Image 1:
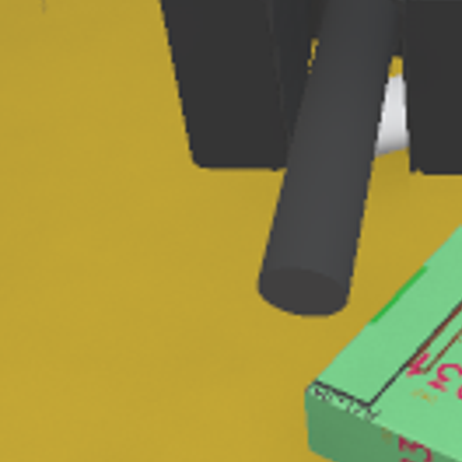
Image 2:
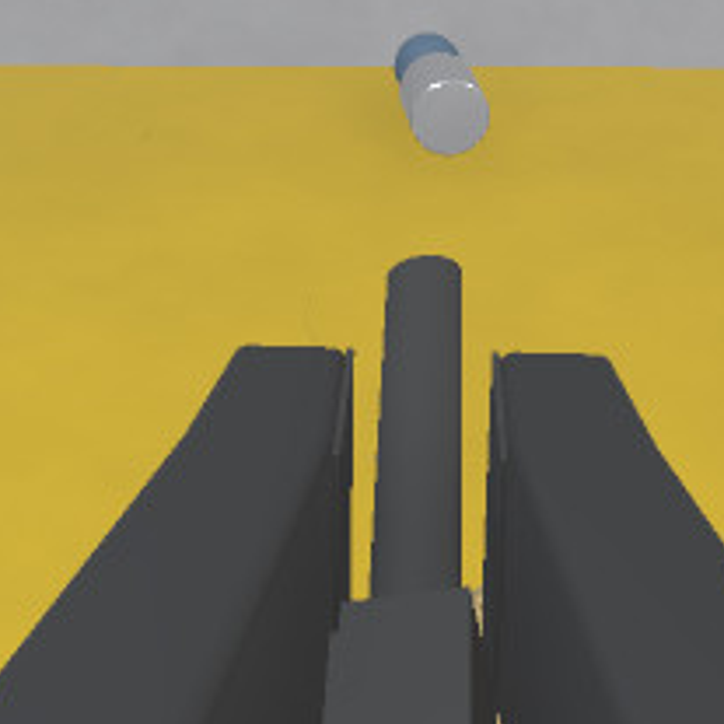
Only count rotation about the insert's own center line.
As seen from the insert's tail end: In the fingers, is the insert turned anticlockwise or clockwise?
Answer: anticlockwise

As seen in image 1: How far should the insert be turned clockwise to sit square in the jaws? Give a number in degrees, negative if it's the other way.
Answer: -12

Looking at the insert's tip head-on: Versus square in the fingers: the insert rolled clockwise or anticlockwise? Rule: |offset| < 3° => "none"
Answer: clockwise
